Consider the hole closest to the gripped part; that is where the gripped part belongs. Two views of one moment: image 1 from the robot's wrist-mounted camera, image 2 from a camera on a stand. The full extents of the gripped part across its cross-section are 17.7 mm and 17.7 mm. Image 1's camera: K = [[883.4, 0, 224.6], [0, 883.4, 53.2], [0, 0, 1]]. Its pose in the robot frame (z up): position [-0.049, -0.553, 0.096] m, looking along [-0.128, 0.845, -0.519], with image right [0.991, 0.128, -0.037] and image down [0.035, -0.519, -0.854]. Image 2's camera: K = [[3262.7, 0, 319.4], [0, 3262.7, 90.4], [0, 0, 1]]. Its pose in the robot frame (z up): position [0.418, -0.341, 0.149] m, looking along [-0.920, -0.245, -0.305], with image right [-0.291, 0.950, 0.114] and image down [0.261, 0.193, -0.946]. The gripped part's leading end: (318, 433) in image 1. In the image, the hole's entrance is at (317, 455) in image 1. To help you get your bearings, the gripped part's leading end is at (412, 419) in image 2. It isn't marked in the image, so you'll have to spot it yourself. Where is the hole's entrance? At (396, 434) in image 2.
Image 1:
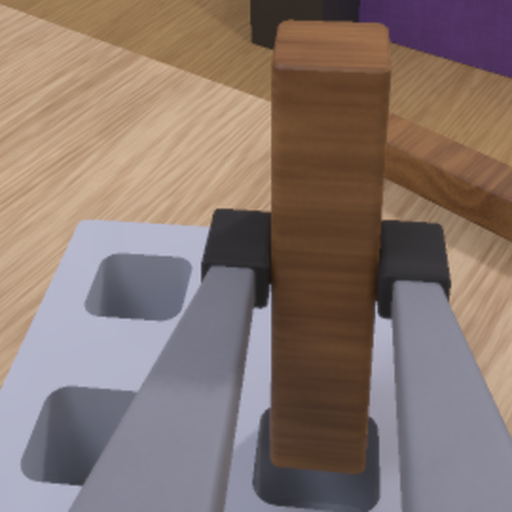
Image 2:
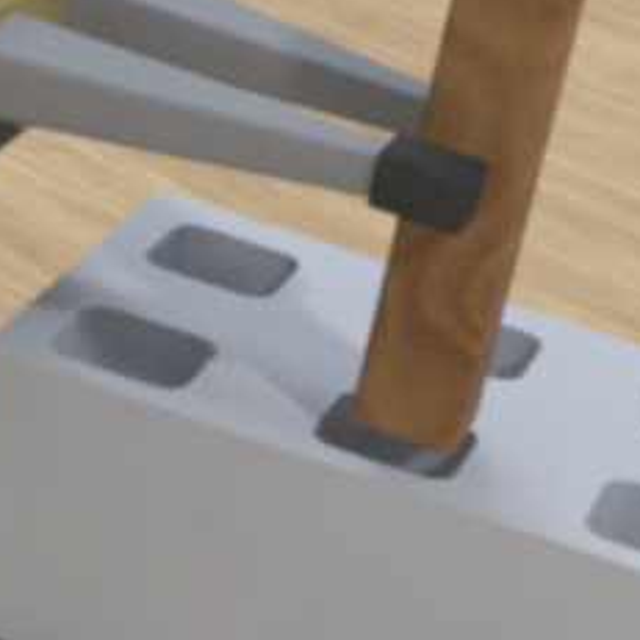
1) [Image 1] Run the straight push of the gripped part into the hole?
Yes. It's lined up and straight, so slide it straight in.
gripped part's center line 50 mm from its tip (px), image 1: (326, 222)
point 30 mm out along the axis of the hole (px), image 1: (320, 336)
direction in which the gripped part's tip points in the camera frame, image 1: [0.02, 0.90, 0.43]
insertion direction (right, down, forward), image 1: [0.02, 0.90, 0.43]
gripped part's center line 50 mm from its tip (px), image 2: (485, 132)
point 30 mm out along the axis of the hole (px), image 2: (438, 265)
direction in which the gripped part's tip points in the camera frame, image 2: [-0.21, 0.92, 0.33]
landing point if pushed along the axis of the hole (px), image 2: (407, 438)
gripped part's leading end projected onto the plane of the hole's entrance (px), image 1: (318, 446)
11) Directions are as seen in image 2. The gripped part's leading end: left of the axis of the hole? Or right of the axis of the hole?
right
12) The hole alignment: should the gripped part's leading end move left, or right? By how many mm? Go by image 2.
left, 2 mm
